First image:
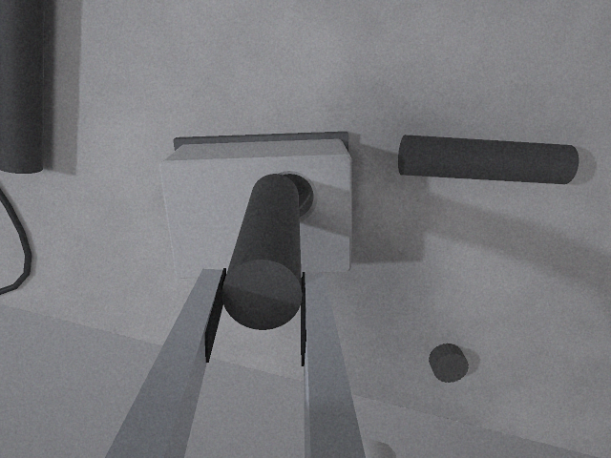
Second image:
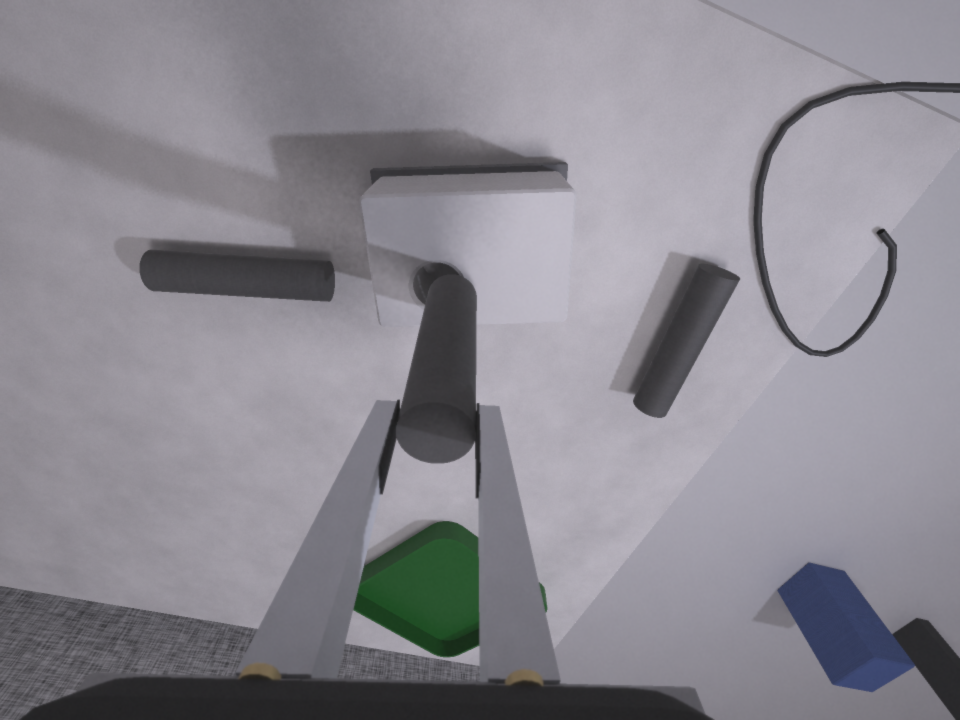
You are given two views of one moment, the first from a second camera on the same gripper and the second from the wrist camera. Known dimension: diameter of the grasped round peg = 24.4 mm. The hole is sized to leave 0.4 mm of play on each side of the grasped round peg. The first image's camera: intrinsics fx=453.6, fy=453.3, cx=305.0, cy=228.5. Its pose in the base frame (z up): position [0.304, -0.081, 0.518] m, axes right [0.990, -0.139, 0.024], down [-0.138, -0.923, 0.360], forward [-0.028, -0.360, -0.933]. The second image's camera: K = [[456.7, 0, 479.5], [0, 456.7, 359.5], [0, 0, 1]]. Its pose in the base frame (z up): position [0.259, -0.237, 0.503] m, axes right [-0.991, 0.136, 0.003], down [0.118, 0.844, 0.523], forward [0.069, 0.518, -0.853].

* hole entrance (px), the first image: (290, 197)
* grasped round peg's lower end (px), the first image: (275, 196)
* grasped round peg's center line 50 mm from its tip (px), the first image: (270, 232)
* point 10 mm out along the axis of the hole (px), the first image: (289, 203)
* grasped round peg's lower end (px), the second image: (452, 297)
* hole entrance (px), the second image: (437, 287)
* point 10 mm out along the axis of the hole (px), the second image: (436, 295)
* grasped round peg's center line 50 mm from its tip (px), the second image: (446, 347)
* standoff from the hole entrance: 6.3 mm
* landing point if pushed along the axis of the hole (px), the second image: (452, 292)
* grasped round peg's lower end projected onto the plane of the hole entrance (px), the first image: (275, 193)
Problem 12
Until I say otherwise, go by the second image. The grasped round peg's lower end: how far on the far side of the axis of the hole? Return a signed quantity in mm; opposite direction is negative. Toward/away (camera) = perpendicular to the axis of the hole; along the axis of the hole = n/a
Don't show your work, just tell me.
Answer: 1.1
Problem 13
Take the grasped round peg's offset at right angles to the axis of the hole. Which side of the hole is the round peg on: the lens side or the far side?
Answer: the far side
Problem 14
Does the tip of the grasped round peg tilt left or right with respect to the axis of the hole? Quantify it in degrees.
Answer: 0°
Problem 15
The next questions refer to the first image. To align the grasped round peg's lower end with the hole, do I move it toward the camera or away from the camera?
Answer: away
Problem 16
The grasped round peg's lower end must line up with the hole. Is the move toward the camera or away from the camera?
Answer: away
